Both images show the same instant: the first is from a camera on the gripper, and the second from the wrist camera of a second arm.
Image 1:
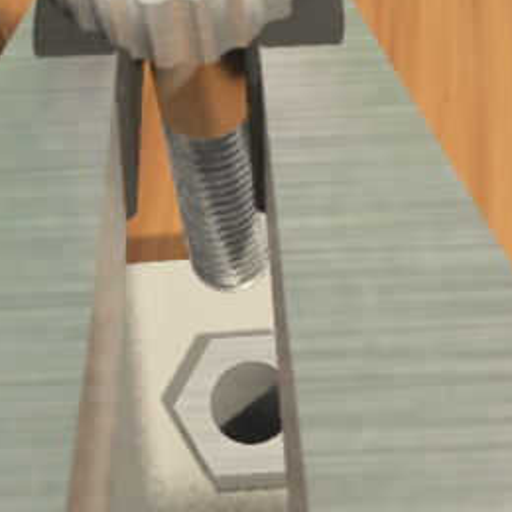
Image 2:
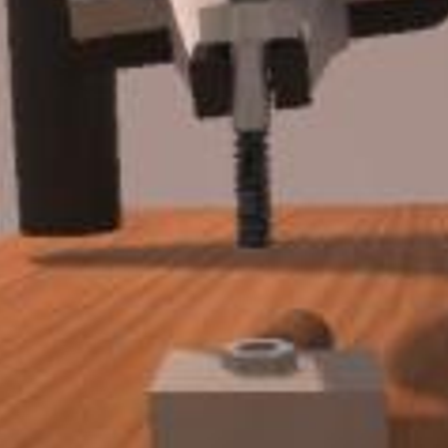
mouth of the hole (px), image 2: [258, 347]
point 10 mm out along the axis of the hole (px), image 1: [245, 364]
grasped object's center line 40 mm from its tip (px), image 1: [193, 38]
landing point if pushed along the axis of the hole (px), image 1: [249, 364]
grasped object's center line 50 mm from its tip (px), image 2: [249, 45]
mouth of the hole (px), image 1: [251, 401]
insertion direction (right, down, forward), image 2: [0.05, 0.98, 0.19]
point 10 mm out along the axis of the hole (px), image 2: [257, 309]
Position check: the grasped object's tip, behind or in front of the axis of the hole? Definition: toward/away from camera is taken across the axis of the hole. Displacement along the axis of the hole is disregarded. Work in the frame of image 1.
behind
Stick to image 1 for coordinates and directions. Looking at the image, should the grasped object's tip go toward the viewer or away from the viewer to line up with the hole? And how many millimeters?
toward, 4.8 mm
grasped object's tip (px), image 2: [254, 248]
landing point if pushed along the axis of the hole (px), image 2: [257, 351]
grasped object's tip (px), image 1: [230, 255]
